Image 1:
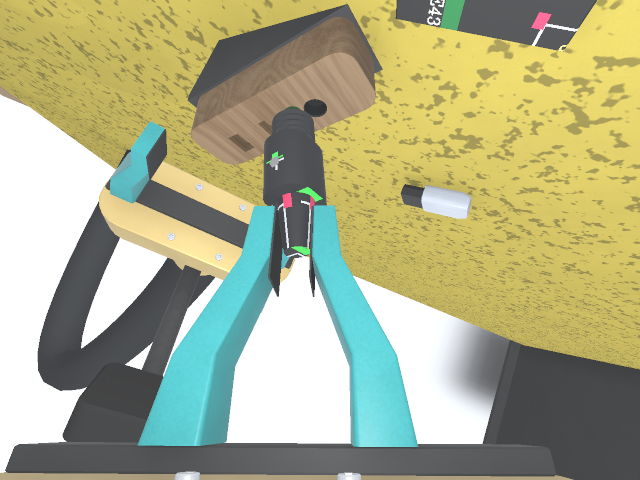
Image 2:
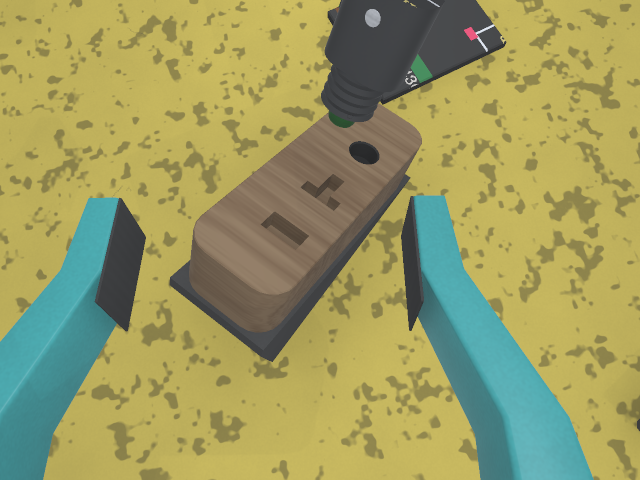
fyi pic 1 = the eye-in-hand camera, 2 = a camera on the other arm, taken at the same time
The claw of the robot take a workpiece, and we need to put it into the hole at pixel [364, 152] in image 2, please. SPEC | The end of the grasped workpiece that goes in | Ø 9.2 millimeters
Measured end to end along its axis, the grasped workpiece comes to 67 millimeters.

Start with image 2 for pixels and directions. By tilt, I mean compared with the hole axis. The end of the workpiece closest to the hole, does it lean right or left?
It leans left.
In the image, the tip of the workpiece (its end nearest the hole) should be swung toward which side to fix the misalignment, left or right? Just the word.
right
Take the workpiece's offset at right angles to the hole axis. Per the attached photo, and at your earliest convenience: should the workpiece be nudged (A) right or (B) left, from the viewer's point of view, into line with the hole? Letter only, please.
A
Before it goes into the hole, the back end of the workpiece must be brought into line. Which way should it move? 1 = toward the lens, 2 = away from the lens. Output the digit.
1
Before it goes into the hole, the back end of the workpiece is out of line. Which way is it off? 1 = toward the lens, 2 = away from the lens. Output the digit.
2
